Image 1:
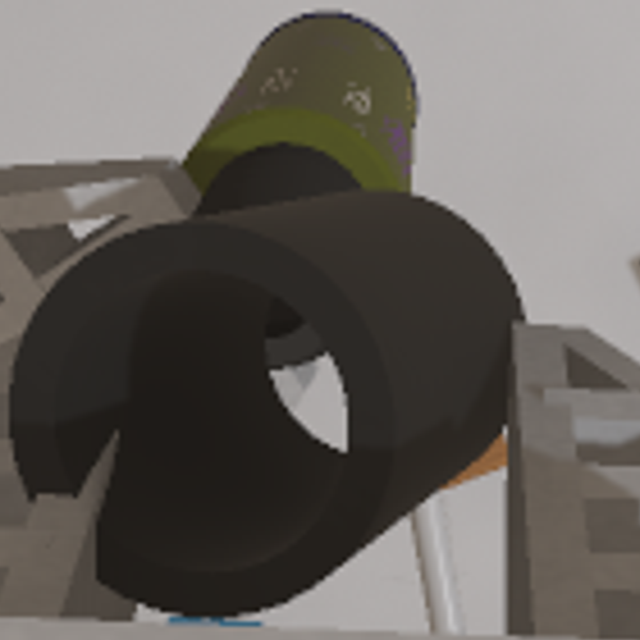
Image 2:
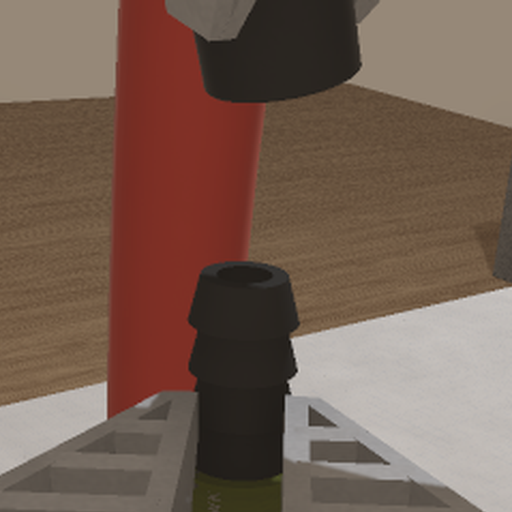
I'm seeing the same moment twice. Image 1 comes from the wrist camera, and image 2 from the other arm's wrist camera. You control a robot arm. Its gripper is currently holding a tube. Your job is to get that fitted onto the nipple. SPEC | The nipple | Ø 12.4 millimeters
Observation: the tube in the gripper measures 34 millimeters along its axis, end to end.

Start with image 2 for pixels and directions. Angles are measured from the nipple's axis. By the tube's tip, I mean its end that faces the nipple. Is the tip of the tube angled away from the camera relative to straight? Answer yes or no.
yes
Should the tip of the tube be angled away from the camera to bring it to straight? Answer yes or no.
no
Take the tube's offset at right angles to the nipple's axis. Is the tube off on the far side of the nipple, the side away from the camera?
Yes
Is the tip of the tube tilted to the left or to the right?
The tip is tilted to the right.
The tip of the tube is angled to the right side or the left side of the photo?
It is angled to the right side.
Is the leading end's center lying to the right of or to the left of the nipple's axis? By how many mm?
Right, 3.5 mm
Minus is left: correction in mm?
-3.5 mm
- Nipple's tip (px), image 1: [267, 289]
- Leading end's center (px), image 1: [378, 343]
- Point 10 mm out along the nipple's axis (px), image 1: [256, 321]
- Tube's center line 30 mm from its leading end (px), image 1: [226, 410]
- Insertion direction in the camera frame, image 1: [-0.06, -0.32, 0.95]
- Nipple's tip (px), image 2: [244, 274]
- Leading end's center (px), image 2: [283, 77]
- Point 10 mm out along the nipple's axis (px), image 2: [246, 181]
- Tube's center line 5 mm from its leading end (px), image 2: [275, 28]
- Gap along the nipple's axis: 19.4 mm
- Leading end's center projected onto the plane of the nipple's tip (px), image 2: [277, 258]
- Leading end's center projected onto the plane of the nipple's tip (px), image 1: [384, 279]
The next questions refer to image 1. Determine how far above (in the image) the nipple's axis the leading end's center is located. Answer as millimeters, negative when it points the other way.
+0.6
